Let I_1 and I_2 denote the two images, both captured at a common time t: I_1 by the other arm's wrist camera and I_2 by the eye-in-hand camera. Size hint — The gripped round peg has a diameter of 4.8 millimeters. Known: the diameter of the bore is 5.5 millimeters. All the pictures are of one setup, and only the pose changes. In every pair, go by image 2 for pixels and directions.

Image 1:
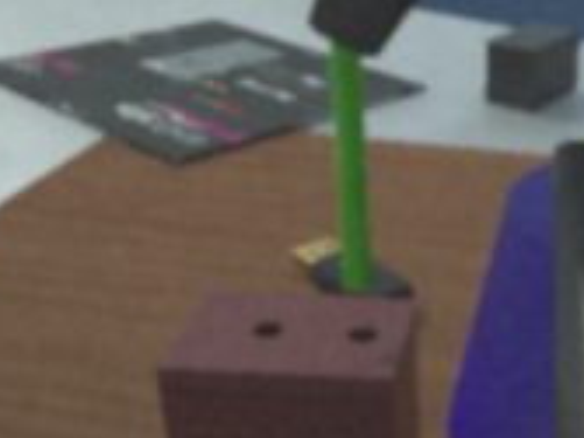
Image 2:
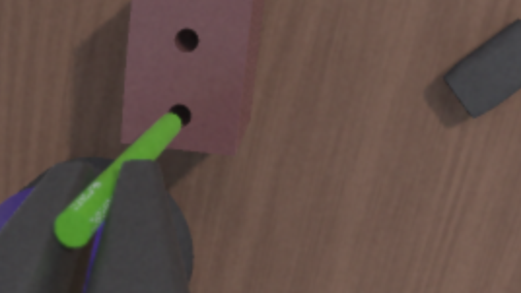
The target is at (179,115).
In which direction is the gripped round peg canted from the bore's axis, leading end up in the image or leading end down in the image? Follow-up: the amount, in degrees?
0 degrees
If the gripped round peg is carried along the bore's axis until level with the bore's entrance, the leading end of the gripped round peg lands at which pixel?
(179,114)
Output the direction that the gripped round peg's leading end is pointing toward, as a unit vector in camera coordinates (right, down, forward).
[-0.02, -0.35, 0.94]
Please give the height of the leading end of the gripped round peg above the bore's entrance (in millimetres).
11

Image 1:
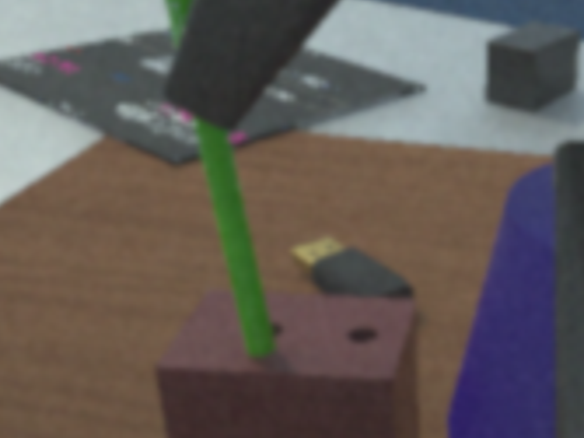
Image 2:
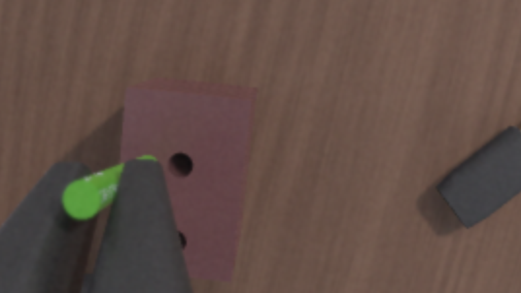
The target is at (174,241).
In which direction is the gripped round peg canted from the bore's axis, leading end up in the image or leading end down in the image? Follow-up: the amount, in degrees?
7 degrees down
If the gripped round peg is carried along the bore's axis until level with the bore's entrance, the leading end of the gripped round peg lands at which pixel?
(147,166)
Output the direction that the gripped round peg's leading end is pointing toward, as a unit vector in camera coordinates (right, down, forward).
[-0.13, -0.16, 0.98]
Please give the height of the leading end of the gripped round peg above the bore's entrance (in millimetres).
0

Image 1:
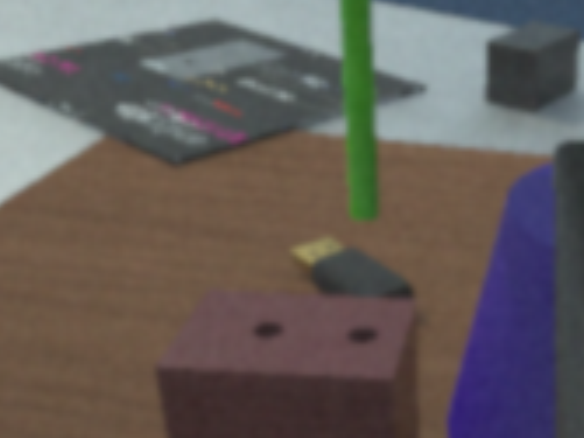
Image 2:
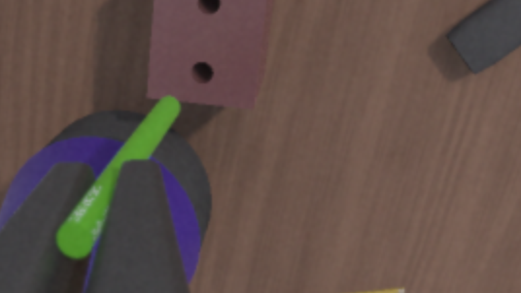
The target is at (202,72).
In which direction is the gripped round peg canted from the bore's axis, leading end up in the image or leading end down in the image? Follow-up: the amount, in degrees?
0 degrees
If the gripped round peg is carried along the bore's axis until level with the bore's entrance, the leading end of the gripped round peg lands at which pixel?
(189,80)
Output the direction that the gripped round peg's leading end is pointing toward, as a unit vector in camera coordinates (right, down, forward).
[-0.02, -0.42, 0.91]
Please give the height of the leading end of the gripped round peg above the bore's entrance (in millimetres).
26

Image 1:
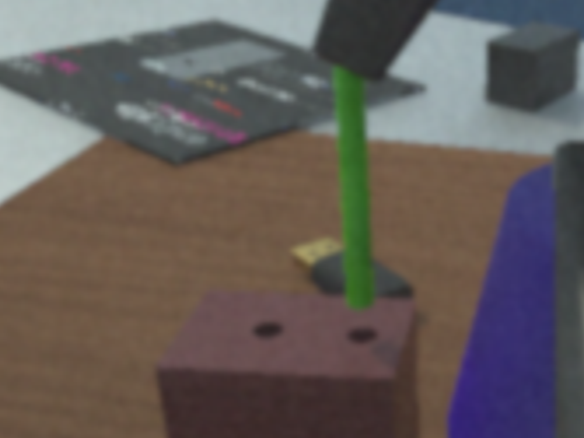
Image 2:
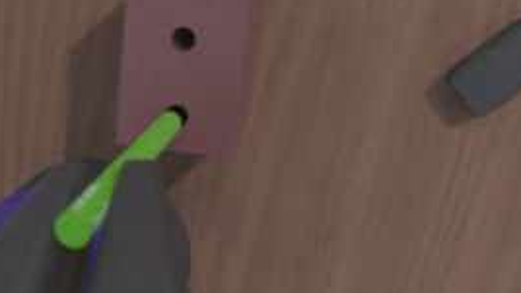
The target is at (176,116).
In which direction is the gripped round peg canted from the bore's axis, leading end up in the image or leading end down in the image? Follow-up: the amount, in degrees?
0 degrees
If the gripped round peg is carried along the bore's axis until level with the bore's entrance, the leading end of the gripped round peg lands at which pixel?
(176,116)
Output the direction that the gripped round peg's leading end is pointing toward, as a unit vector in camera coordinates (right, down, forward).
[-0.02, -0.35, 0.93]
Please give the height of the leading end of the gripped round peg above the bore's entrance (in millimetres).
7

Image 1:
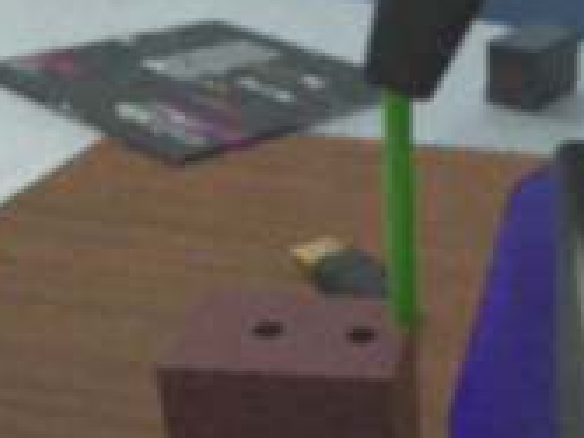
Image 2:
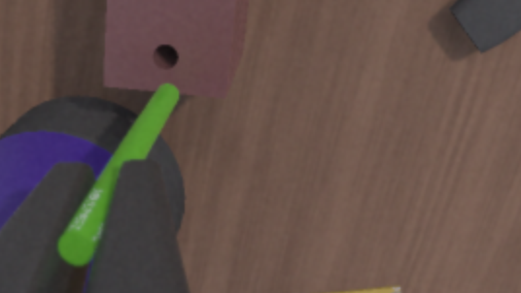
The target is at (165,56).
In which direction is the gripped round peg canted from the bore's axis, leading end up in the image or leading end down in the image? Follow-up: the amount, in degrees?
0 degrees
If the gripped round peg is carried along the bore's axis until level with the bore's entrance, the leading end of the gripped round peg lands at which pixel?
(170,90)
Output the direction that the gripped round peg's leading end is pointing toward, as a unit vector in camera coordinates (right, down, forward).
[-0.02, -0.48, 0.88]
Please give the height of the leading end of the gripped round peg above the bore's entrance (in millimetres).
3

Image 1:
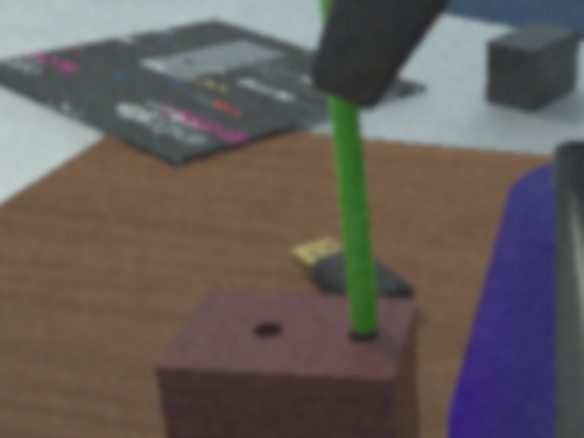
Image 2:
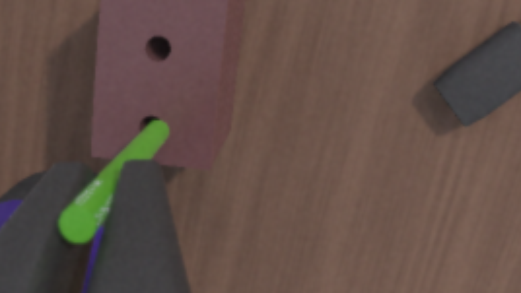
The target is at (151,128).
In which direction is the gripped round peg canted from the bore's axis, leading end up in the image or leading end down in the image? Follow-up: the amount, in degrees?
3 degrees down
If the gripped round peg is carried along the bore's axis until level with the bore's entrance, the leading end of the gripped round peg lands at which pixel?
(158,130)
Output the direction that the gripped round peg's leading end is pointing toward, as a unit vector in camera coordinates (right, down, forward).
[-0.07, -0.32, 0.94]
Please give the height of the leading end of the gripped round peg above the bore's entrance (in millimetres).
1
